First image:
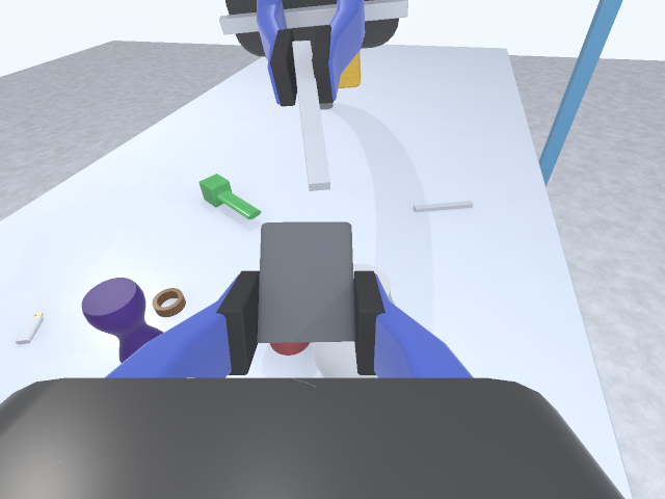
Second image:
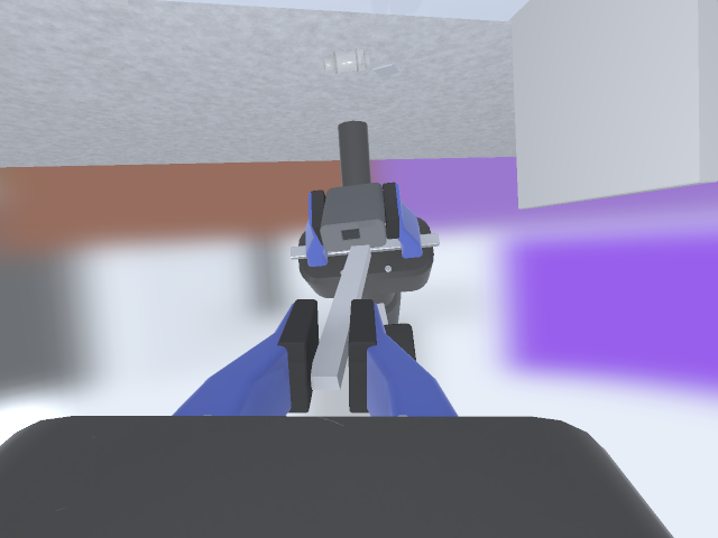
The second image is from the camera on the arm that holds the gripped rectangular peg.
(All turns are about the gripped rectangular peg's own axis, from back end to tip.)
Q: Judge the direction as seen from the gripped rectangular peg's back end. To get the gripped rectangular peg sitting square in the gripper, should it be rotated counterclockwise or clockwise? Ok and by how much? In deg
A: Clockwise, 8.2°
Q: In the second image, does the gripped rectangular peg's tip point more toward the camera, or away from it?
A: Away
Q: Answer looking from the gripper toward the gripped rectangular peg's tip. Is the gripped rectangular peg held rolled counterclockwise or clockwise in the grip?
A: Counterclockwise
